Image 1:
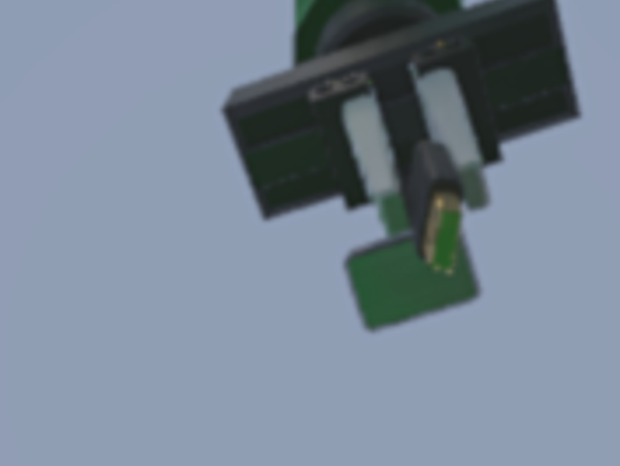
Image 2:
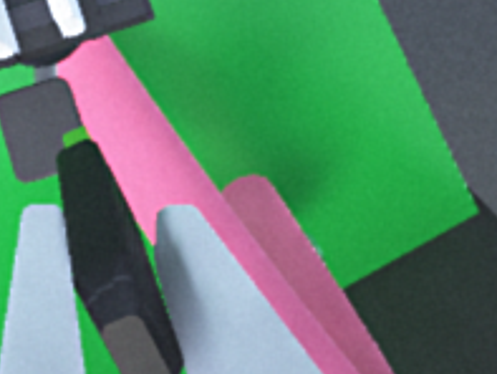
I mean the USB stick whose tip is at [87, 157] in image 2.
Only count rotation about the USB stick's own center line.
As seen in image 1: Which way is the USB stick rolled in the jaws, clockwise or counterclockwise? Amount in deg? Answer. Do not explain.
27 degrees clockwise

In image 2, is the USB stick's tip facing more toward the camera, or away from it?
away
